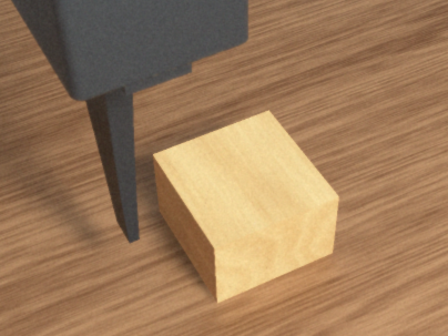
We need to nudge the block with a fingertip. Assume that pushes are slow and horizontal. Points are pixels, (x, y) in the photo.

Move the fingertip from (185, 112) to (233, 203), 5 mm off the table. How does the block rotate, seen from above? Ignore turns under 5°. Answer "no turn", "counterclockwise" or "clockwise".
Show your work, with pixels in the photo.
In the photo, it goes mostly down.
The center of mass is at (243, 204). Projected to the push's height, it's at (244, 223).
The push's line passes through the center of mass.
Pushing down, through the center of mass, slides it with almost no turn.
Answer: no turn
